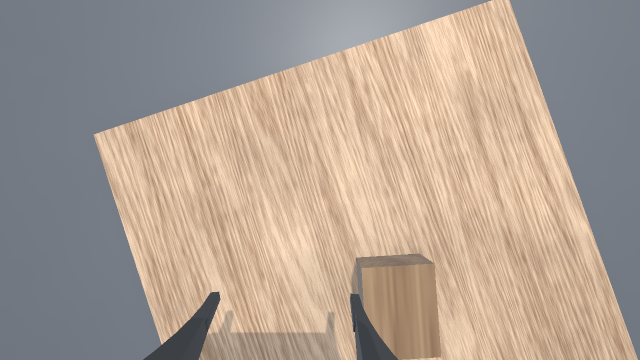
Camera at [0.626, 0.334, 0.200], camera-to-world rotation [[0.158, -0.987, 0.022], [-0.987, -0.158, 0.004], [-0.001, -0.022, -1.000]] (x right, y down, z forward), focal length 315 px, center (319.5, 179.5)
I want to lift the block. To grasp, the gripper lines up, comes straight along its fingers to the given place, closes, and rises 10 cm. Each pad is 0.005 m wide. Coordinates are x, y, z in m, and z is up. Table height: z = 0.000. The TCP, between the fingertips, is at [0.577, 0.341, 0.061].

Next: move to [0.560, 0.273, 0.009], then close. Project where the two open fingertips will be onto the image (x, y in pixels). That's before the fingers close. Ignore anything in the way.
[355, 310] and [449, 311]

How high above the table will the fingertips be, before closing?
0.009 m

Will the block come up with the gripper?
Yes

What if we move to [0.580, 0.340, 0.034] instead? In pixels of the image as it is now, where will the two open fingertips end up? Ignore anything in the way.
[239, 271] and [348, 273]

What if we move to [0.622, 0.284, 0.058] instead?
[364, 212] and [490, 214]

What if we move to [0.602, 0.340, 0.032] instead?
[246, 229] and [353, 231]

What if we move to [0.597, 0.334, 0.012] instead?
[264, 234] and [359, 236]
